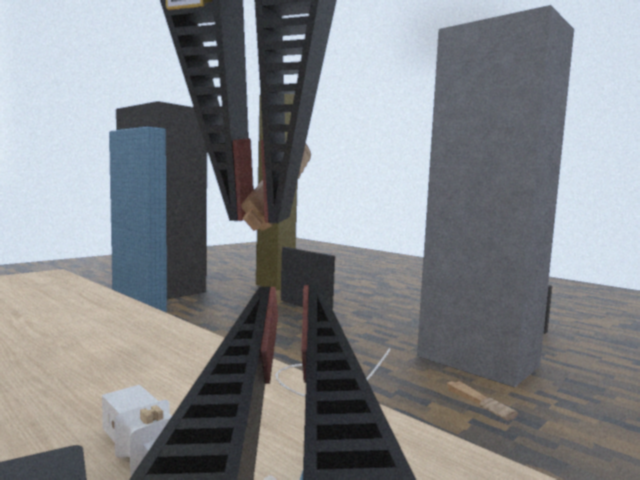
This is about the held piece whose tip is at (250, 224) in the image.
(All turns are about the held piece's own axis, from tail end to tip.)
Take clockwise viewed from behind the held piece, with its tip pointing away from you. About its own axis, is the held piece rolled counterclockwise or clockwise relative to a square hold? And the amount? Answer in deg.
29 degrees clockwise

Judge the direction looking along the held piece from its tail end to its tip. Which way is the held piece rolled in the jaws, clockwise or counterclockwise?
Clockwise

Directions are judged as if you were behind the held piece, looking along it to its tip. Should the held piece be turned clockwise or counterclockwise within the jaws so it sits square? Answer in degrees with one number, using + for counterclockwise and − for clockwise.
29
